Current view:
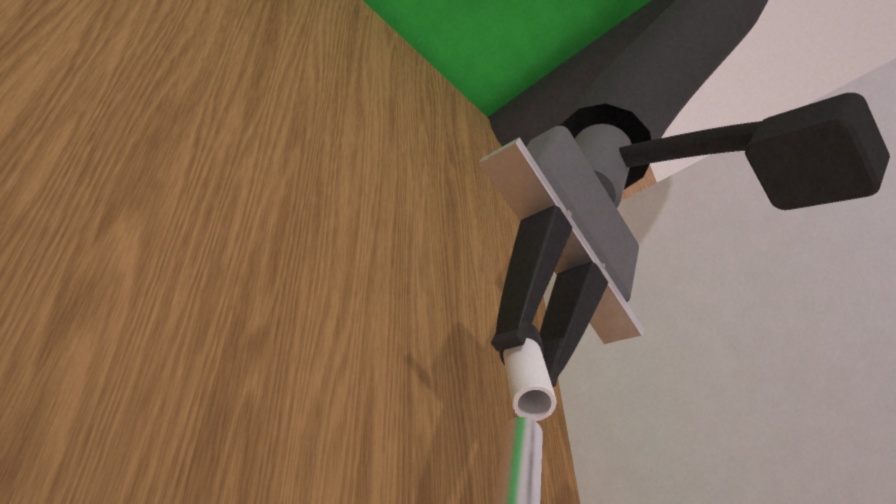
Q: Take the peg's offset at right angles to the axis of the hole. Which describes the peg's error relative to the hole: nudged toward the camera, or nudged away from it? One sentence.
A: It's nudged toward the camera.
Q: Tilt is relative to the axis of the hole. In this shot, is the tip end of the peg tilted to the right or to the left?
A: It's tilted to the right.
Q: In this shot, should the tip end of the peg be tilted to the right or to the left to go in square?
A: It should be tilted to the left.
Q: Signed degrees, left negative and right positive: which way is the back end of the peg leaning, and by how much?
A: -11°
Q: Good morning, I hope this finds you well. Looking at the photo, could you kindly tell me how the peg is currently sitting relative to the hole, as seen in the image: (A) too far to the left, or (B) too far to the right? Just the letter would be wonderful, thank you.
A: A
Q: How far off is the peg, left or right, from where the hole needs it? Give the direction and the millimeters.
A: 5.6 mm left
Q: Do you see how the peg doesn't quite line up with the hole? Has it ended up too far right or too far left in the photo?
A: It's ended up too far left.
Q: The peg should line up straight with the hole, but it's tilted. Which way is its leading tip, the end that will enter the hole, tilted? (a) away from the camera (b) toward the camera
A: a
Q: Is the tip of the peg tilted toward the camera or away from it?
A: away
